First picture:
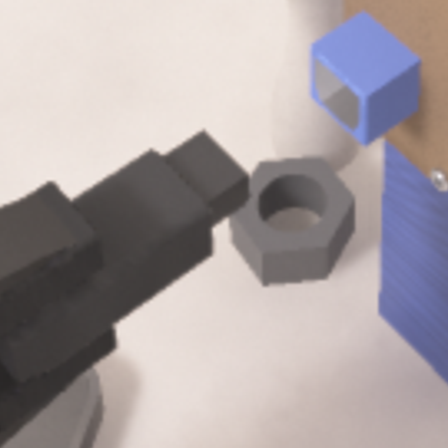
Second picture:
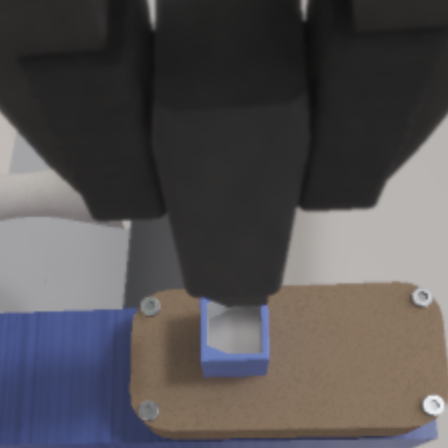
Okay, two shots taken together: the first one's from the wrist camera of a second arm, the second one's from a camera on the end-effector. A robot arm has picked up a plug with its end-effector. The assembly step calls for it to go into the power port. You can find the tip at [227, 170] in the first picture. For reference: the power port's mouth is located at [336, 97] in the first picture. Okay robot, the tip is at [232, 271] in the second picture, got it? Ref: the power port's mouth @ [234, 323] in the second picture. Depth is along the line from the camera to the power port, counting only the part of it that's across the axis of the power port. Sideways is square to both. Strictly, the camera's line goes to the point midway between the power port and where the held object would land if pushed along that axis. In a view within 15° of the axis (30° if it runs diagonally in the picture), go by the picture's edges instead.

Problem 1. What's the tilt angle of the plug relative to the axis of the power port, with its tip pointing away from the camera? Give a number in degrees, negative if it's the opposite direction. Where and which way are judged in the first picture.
0
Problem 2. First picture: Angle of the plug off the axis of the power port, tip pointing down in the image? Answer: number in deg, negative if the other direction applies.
0
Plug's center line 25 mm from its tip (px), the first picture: [120, 243]
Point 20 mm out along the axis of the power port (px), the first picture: [261, 148]
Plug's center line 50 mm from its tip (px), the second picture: [228, 51]
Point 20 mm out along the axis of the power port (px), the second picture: [233, 289]
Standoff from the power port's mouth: 28.3 mm
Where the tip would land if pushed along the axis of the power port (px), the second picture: [234, 323]
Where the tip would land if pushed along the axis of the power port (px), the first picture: [336, 97]
